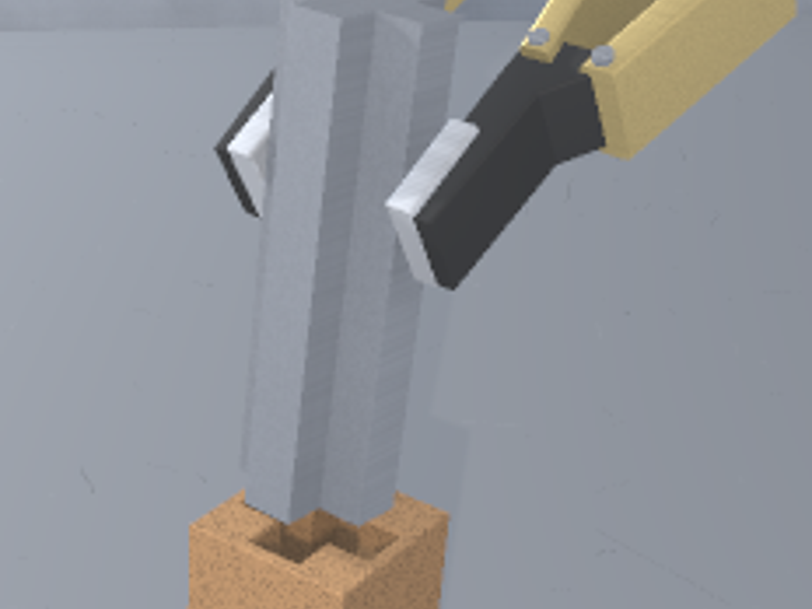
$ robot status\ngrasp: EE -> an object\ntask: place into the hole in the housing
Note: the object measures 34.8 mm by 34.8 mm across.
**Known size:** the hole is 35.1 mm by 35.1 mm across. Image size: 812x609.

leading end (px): (315, 488)
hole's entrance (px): (321, 518)
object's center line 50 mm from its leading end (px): (338, 284)
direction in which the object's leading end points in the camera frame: [-0.09, 0.87, 0.48]
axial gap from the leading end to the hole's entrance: 6.4 mm
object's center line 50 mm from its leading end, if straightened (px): (327, 290)
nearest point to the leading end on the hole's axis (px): (322, 494)
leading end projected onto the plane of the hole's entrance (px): (313, 511)
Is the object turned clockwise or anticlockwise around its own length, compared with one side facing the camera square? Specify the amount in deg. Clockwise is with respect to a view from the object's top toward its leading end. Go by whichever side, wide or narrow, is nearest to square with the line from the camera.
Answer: clockwise, 36 degrees
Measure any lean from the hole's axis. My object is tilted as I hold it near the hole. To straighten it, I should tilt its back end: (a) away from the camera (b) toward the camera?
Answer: b
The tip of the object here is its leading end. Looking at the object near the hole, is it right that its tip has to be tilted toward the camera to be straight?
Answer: No
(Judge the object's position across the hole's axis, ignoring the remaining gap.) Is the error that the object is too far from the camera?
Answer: Yes
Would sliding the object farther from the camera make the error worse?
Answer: Yes
